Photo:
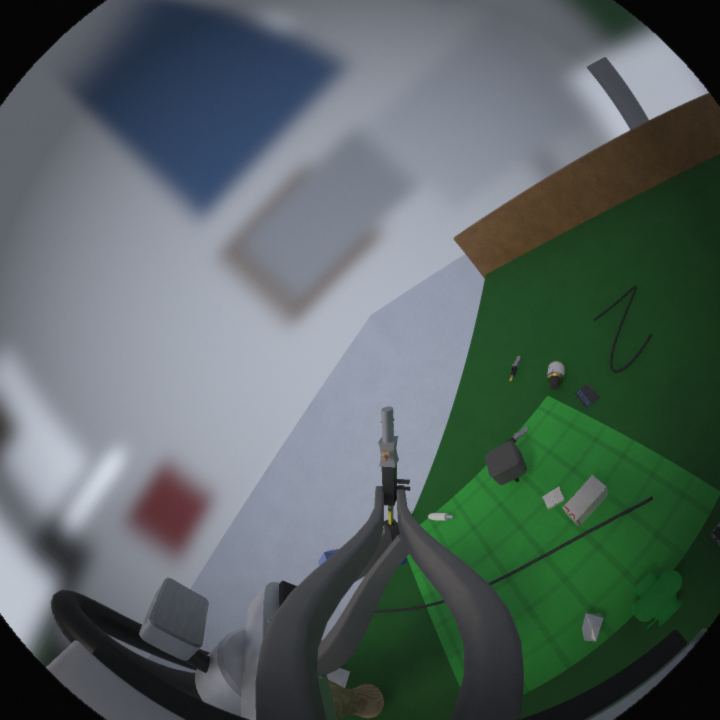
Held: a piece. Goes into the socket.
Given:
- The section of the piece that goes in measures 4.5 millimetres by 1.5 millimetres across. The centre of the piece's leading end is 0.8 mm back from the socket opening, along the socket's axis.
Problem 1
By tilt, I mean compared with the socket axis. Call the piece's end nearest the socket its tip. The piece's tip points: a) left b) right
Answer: a

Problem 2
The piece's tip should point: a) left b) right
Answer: b

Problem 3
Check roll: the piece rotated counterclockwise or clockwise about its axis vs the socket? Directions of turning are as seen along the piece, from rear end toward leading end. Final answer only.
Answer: Clockwise

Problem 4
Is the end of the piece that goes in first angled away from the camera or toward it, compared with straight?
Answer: away

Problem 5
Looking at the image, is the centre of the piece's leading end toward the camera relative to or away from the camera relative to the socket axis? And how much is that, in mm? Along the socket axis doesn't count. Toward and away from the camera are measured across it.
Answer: Toward, 0.2 mm
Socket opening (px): (391, 523)
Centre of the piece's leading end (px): (390, 522)
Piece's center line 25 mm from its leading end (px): (389, 475)
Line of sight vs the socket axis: 57°
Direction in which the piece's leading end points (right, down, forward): [0.06, 1.00, 0.06]
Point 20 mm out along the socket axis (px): (383, 486)
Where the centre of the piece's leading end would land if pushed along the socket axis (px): (391, 523)
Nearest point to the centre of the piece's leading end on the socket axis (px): (391, 522)
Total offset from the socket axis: 0.2 mm
